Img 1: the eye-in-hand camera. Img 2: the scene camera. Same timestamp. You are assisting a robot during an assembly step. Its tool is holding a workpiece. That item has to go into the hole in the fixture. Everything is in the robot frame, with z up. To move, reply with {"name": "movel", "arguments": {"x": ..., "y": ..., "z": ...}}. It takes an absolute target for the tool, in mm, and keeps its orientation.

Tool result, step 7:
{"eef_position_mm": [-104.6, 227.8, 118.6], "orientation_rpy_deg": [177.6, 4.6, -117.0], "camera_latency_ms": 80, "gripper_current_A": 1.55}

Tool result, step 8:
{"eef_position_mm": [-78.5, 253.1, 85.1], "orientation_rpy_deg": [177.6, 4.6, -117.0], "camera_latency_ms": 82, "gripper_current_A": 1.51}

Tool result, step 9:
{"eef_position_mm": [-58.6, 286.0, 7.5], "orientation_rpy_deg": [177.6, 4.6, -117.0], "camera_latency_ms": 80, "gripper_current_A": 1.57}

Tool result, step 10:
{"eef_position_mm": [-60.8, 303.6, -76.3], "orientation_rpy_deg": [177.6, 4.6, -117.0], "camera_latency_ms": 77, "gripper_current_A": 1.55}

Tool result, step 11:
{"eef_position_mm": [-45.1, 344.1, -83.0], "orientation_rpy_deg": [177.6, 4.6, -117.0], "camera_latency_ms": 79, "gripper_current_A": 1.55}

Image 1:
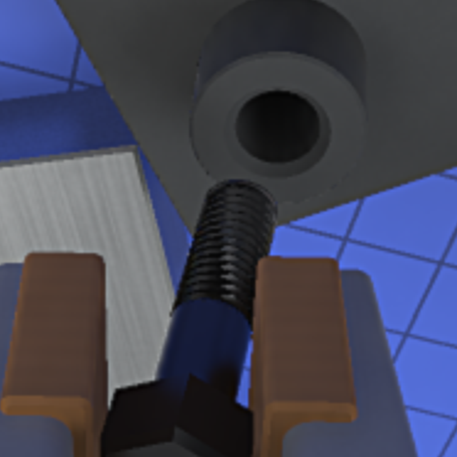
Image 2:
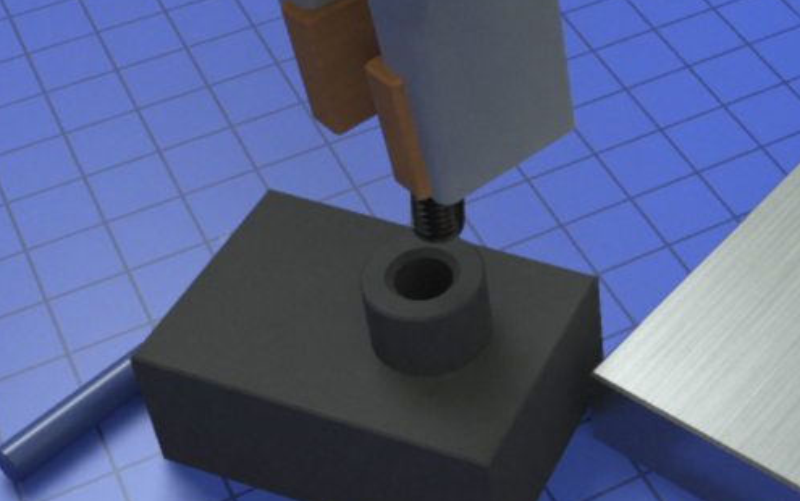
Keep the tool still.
{"name": "movel", "arguments": {"x": -45.1, "y": 344.1, "z": -83.0}}
